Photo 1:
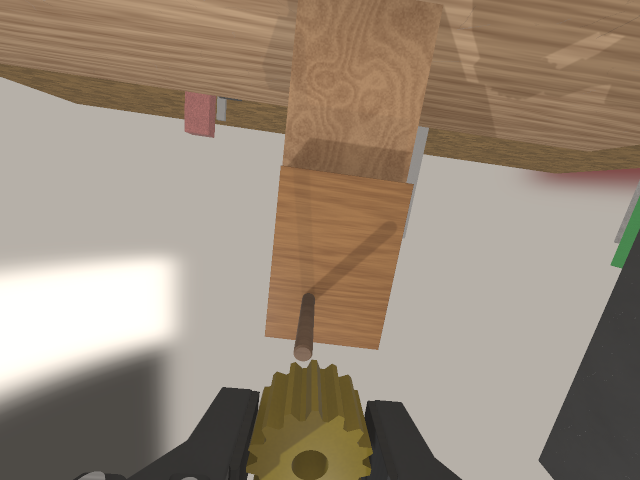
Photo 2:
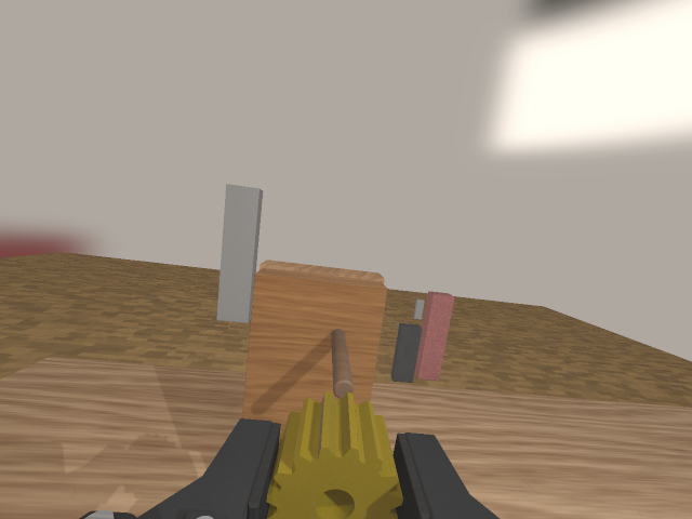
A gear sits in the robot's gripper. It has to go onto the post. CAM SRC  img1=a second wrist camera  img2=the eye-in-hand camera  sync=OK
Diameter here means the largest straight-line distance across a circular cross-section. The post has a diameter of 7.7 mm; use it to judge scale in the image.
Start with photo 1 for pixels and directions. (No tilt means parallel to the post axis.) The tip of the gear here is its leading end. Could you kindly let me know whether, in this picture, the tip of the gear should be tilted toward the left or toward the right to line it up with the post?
The tip should be tilted toward the right.
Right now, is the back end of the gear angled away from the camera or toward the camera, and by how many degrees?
Toward the camera, 3 degrees
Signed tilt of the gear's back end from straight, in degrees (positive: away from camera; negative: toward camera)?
-3°
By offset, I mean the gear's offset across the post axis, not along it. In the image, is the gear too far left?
No
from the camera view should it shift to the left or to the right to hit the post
to the left
